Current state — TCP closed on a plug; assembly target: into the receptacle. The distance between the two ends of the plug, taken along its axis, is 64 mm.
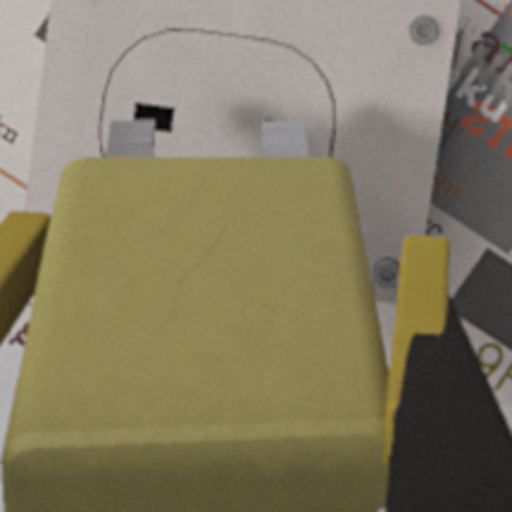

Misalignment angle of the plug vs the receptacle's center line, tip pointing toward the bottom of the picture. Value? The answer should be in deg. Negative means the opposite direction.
-20

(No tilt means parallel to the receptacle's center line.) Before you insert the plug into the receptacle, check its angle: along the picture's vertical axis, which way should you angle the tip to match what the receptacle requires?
Down

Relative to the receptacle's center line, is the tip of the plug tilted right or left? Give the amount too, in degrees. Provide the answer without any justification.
left, 6°

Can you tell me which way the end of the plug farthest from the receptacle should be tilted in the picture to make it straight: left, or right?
Left

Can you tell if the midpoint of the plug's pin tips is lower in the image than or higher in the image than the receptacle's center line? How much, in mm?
higher, 4.3 mm

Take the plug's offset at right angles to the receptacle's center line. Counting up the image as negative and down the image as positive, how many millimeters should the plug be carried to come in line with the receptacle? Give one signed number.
+4.3 mm

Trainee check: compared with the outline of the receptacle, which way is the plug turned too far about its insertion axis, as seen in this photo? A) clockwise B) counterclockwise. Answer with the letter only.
B

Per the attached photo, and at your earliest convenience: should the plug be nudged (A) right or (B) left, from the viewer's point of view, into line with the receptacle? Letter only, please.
B

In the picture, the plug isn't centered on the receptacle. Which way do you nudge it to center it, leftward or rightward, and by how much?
Leftward, 1.0 mm
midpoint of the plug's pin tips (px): (208, 130)
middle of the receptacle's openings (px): (218, 126)
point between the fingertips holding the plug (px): (227, 249)
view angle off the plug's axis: 33°
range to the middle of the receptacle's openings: 19.6 cm

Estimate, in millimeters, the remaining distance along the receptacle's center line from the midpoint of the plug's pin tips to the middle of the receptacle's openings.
Unclear when looking along the axis: roughly 8 to 29 mm. A look from the side would help.
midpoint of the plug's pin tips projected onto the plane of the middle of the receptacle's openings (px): (224, 101)
